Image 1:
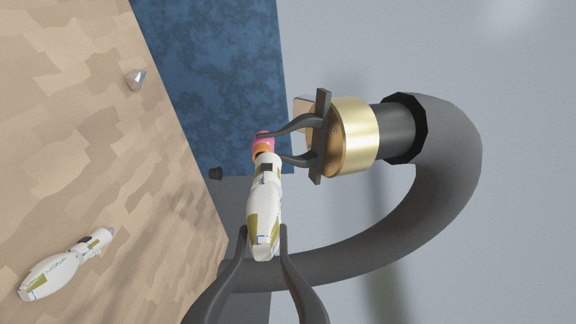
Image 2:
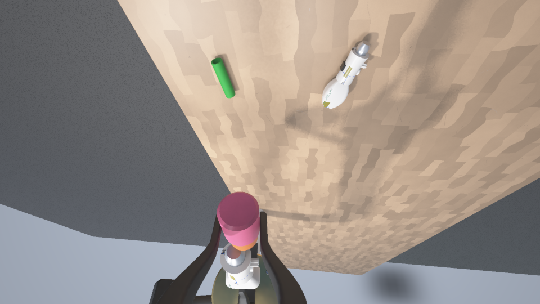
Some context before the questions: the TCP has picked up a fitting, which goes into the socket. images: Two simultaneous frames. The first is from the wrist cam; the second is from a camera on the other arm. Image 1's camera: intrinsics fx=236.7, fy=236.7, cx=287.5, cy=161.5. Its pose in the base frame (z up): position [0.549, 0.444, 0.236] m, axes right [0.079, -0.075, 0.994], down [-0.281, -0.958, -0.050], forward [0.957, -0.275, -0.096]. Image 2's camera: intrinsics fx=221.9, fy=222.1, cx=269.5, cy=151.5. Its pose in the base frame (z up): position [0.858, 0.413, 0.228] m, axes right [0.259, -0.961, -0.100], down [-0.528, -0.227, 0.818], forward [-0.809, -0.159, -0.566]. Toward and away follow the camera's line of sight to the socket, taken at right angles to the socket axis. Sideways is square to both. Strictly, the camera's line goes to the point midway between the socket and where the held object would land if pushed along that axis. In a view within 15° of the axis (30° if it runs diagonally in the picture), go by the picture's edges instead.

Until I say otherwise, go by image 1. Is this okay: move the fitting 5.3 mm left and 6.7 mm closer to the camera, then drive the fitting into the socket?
No. That move goes the wrong way. Shift the fitting 5.3 mm left and 6.7 mm farther from the camera. Then slide it straight in.

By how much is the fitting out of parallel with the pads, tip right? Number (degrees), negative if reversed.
0
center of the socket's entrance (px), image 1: [262, 158]
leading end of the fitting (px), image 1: [269, 156]
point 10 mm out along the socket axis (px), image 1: [261, 164]
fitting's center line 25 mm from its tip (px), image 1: [267, 175]
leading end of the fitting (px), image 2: [233, 251]
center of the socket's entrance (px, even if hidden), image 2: [244, 235]
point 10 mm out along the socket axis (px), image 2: [245, 241]
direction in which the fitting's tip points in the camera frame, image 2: [0.01, -0.64, -0.77]
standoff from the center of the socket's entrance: 8.3 mm
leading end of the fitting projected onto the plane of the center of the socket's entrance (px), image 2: [232, 247]
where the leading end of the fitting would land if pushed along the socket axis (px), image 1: [269, 151]
